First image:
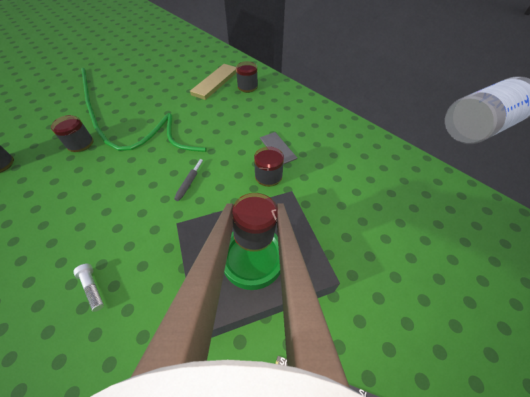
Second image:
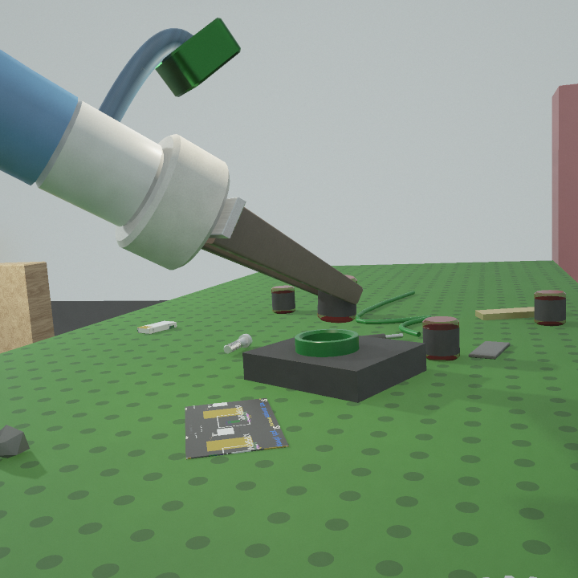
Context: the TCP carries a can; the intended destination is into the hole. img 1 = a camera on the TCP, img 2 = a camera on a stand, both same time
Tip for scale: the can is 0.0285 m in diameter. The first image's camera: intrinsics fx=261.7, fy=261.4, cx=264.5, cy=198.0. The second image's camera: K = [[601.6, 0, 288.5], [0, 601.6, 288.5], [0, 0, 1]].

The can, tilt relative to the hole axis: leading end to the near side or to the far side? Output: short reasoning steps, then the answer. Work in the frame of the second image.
If it were straight, the can would be seen about 80° from end-on
It's seen about 77° from end-on
Its top leans 80 - 77 = 3° to the near side, so its leading end points to the far side
Answer: Far side
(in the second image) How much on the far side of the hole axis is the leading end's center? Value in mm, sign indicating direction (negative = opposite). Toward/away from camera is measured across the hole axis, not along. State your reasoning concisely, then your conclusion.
The second image: leading end at (336, 319), hole at (326, 335)
The first image: leading end at (253, 234), hole at (252, 252)
Let g be the gap along the axis, d the offset away from the second image's camera, and s the offset to the right in the second image
s ≈ 8.0 mm
In the second image it looks 11.5 mm out along the axis: 0.98 g + 0.21 d = 11.5
In the first image it looks 2.1 mm across the axis (right is positive): -0.77 d + 0.64 s = 2.1
Solving: g = 10.9 mm, d = 3.9 mm
Answer: +3.9
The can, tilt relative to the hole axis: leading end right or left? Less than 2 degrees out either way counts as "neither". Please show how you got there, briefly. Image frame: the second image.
Leading end at (336, 319)
10 mm back along its center line: (337, 305)
If it were straight, that would be at (336, 305)
The difference has a component of 0.9 px right
At about 1.36 px/mm, that's 0.9 / 1.36 = 0.7 mm
Its top leans asin(0.7 / 10) = 4° that way, so its leading end points left
Answer: Left
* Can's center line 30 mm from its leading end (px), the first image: (255, 210)
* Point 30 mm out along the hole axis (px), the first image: (250, 232)
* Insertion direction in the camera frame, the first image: [0.00, 0.59, 0.80]
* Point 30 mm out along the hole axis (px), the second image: (324, 295)
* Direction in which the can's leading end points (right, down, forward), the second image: [-0.01, 0.98, 0.17]
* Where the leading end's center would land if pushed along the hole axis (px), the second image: (337, 333)
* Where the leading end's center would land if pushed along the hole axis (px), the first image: (254, 241)
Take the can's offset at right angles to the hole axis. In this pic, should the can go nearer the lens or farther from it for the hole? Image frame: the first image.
Nearer
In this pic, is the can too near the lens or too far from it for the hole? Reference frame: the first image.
Too far
